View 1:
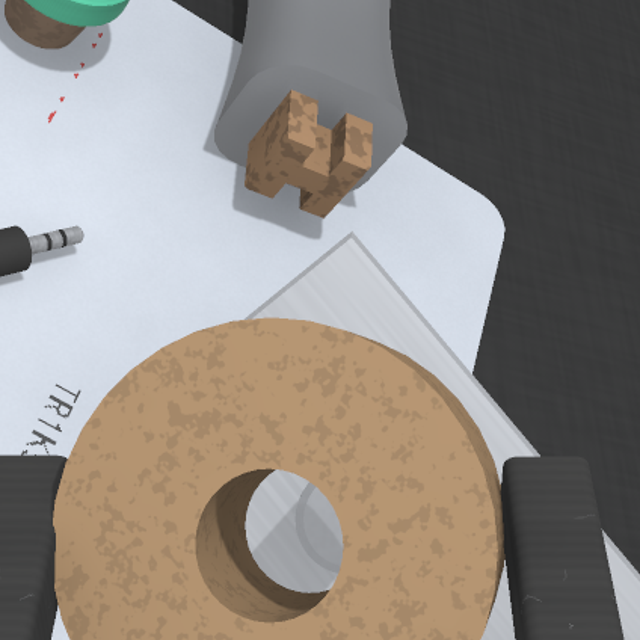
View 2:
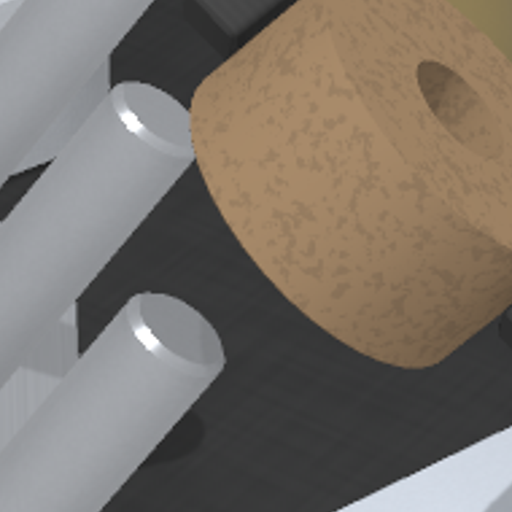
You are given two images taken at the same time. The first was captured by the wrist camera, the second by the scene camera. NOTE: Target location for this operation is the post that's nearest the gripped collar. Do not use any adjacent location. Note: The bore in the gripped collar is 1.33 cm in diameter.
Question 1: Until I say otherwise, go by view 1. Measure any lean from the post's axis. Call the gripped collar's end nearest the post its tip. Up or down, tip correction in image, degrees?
Down 2°

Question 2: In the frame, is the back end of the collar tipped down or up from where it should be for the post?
down
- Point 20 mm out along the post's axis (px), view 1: (351, 526)
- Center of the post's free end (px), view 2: (181, 328)
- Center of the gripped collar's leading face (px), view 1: (309, 526)
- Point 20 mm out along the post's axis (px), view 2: (286, 206)
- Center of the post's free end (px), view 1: (349, 519)
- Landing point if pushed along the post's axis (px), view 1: (312, 518)

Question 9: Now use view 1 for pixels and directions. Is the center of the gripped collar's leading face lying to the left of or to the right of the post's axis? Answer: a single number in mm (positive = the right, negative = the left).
-4.3

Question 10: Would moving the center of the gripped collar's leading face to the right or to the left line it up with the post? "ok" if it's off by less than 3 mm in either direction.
Right

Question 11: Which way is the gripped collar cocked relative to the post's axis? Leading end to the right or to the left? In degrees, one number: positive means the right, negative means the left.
9

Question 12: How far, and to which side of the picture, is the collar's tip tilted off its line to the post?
9° to the right
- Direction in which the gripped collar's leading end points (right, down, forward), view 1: [0.16, 0.12, 0.98]
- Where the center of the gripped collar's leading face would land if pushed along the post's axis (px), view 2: (207, 356)
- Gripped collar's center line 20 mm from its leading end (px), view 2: (456, 112)
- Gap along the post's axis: 22.4 mm
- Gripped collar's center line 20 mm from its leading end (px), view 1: (269, 544)
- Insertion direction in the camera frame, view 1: [0.01, 0.16, 0.99]
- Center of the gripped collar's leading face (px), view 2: (325, 219)

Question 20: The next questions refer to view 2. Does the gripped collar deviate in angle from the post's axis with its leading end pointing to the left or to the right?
Left

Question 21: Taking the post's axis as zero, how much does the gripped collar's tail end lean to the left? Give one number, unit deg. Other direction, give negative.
-9
